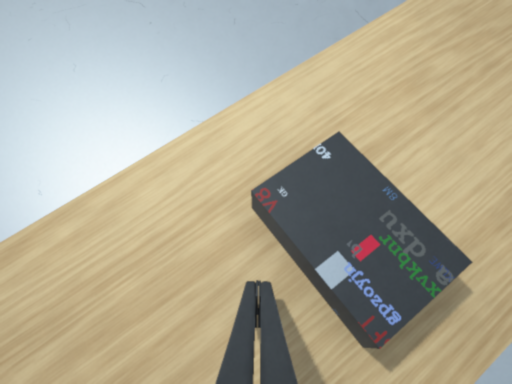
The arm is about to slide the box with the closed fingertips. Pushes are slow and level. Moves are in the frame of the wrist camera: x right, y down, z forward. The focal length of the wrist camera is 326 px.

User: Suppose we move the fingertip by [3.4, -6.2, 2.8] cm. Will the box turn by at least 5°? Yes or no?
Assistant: Yes

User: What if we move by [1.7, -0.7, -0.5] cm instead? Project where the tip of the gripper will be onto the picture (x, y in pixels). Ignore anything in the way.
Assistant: [290, 284]

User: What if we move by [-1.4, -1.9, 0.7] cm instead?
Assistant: [232, 256]
